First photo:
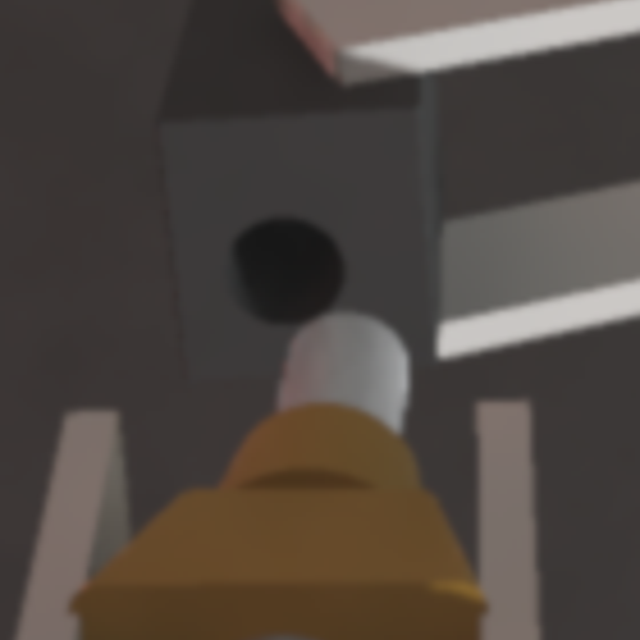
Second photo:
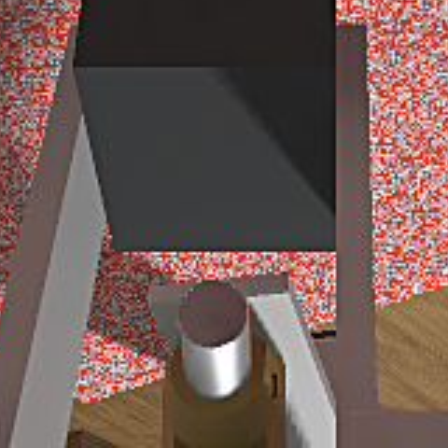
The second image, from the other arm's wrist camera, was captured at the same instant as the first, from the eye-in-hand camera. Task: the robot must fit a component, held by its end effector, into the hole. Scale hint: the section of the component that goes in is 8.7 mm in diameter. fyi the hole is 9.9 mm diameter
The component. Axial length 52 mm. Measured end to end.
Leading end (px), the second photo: (213, 314)
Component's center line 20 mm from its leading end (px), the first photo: (321, 509)
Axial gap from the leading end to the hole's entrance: 27 mm
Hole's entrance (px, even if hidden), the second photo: (249, 151)
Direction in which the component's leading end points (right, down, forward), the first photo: [0.01, -0.29, 0.96]
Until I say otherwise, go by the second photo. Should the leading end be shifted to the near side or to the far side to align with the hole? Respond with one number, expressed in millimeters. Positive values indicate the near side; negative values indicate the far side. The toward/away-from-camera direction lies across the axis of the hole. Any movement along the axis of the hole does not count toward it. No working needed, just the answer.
-6
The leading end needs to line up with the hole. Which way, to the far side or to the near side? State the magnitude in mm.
6 mm to the far side
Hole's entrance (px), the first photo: (285, 271)
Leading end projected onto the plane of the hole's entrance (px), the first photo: (362, 208)
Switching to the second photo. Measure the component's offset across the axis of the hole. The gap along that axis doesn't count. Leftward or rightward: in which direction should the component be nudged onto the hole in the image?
Rightward
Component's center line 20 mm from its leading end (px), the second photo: (218, 375)
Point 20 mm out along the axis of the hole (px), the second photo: (256, 235)
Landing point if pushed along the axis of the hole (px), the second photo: (199, 207)
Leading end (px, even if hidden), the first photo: (347, 365)
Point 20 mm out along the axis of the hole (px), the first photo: (266, 390)
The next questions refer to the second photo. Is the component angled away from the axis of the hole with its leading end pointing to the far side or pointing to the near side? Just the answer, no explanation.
Near side
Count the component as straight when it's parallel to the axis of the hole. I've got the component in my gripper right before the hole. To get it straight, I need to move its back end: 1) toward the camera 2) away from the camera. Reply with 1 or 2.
1
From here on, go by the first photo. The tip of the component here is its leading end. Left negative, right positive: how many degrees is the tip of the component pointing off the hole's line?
2°
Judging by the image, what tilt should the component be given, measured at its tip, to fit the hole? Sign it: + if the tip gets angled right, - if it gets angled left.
-2°
